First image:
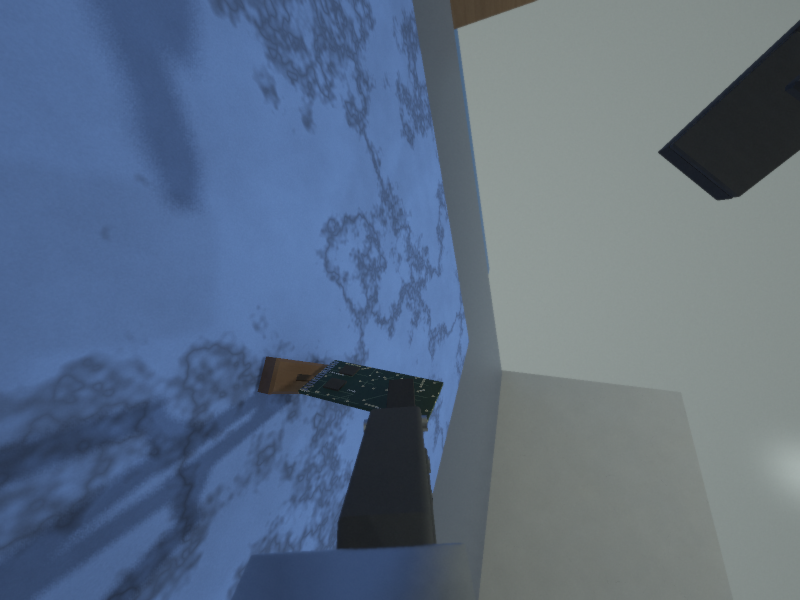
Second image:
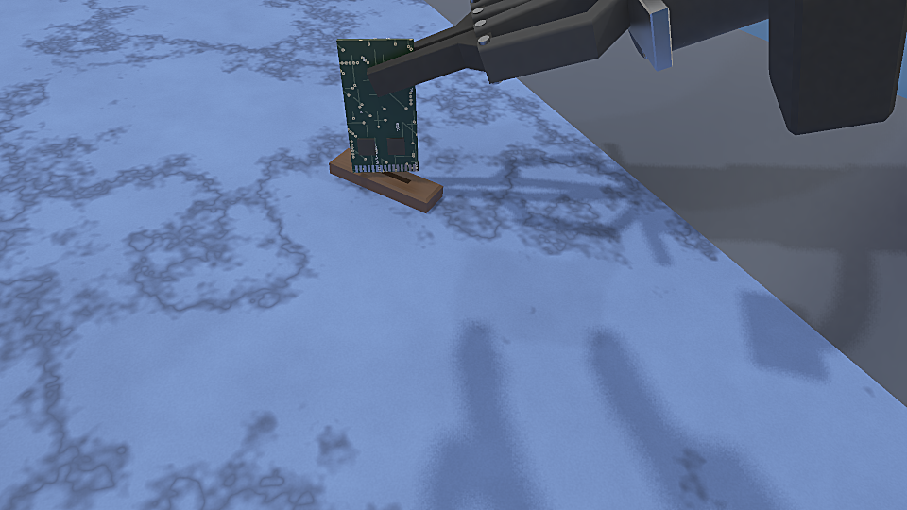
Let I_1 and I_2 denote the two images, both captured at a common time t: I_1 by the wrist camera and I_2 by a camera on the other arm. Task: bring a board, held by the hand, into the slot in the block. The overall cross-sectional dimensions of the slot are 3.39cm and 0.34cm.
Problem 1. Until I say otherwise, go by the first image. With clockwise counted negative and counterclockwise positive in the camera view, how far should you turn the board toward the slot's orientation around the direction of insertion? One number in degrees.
-31°
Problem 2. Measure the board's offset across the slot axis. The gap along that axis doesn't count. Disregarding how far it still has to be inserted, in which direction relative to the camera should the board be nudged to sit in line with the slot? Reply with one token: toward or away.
away
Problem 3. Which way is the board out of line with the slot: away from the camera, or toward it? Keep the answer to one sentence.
It is out of line toward the camera.
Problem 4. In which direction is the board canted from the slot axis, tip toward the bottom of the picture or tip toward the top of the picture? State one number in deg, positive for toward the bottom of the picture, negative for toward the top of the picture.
-3
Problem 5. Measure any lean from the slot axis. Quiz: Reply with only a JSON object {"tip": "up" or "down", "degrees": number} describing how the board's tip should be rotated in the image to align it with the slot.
{"tip": "down", "degrees": 3}
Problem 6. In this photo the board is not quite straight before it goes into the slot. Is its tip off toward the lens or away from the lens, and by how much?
Toward the lens, 6°
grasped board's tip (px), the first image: (317, 374)
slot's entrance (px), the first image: (318, 378)
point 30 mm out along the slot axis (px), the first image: (366, 387)
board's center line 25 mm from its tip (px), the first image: (360, 384)
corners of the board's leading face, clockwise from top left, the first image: (297, 390), (334, 359), (334, 362), (298, 393)
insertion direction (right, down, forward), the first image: [-0.91, -0.03, 0.42]
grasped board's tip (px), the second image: (385, 171)
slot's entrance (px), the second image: (381, 170)
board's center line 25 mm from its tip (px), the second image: (382, 124)
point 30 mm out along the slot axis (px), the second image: (379, 117)
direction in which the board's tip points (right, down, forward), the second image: [-0.01, 0.78, 0.63]
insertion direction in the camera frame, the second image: [-0.07, 0.71, 0.70]
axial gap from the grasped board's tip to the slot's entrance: 3 mm
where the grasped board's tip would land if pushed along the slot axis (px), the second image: (386, 175)
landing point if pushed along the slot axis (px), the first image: (314, 374)
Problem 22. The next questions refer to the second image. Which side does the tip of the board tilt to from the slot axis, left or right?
right
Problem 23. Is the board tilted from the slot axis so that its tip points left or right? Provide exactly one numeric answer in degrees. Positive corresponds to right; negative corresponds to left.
+3
